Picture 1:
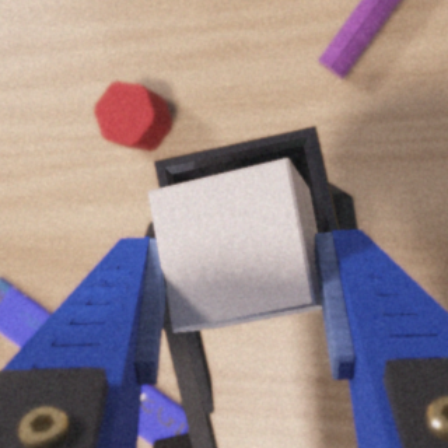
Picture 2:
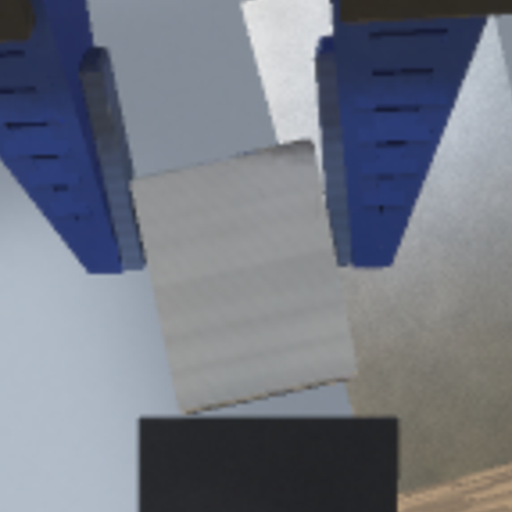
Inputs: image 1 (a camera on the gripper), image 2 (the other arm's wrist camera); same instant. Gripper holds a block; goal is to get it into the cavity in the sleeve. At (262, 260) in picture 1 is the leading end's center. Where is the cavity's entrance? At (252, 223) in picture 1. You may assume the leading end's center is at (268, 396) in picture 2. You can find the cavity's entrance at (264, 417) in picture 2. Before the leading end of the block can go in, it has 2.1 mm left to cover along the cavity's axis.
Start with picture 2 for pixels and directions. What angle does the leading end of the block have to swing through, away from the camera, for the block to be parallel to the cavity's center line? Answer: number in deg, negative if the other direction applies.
-1
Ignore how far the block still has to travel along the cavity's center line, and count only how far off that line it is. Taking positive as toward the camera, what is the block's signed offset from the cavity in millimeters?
+6.5 mm
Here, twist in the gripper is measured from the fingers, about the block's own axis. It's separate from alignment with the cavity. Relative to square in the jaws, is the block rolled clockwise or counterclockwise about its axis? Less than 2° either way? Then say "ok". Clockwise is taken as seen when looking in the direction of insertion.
Counterclockwise
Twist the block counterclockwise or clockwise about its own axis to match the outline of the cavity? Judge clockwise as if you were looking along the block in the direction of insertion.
Counterclockwise
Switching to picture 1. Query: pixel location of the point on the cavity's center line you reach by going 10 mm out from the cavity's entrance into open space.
(252, 211)
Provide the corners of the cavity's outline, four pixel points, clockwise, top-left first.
(171, 172), (304, 143), (333, 275), (199, 304)
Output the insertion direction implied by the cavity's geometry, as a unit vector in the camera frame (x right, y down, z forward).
[0.04, 0.06, 1.00]
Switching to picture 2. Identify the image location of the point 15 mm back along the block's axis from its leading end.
(240, 259)
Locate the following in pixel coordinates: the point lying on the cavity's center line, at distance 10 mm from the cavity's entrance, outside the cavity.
(264, 328)
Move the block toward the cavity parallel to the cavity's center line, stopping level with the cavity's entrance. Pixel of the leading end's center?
(268, 416)
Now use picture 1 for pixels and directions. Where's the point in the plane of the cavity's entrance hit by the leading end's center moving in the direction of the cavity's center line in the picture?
(261, 261)
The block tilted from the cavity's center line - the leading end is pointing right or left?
Right
